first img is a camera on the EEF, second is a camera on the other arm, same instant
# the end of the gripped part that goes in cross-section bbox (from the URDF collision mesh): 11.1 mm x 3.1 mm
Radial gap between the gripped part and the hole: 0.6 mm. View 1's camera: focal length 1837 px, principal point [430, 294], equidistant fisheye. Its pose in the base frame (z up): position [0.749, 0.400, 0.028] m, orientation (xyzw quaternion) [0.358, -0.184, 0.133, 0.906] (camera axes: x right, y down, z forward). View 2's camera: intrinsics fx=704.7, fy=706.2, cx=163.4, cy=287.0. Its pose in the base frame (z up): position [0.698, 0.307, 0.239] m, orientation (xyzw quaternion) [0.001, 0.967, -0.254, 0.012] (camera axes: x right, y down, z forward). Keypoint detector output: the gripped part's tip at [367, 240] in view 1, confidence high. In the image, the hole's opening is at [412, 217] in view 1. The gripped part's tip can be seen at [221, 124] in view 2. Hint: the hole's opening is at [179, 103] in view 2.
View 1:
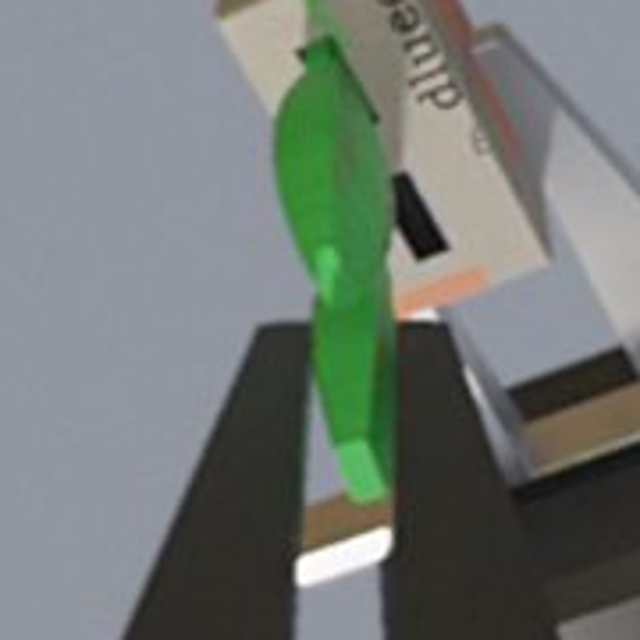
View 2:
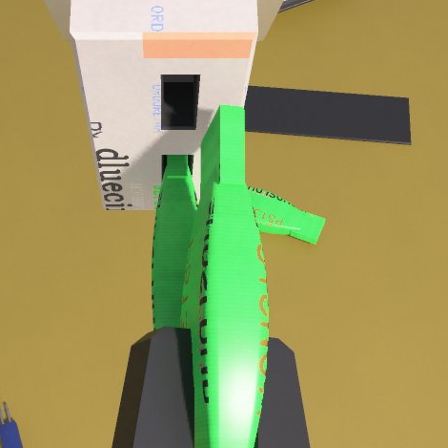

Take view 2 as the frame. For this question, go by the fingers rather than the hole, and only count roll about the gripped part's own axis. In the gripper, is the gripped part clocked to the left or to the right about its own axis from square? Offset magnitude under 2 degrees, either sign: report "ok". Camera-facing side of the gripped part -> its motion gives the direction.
Left
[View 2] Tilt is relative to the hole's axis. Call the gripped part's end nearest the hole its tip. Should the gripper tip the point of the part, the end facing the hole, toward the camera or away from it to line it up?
Away from it
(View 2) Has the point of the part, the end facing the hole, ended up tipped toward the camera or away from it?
Toward the camera
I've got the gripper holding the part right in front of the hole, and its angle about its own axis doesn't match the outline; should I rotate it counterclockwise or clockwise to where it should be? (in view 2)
Rotate it 10° counterclockwise.
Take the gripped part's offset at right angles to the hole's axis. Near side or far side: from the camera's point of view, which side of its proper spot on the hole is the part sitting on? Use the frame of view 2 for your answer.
Far side
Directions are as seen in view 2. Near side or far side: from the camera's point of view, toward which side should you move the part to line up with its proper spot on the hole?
Near side
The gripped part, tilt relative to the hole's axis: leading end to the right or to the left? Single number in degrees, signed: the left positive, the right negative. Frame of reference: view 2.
-1
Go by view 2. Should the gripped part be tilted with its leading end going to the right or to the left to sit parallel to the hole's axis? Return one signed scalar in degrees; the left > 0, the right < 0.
1
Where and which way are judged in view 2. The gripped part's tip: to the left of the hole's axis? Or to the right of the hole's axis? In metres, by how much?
Right, 0.0054 m
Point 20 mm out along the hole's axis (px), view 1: [415, 315]
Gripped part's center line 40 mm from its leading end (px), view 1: [360, 436]
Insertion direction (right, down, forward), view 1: [-0.03, -0.58, 0.81]
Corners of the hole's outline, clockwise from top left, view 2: [163, 75], [197, 75], [193, 128], [163, 128]
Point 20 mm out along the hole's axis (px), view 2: [180, 245]
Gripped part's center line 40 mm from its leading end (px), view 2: [221, 435]
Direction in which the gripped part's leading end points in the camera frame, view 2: [0.02, -0.97, 0.24]
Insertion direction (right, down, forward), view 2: [0.00, -0.95, 0.32]
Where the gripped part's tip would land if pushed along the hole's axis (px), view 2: [220, 107]
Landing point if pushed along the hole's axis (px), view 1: [367, 228]
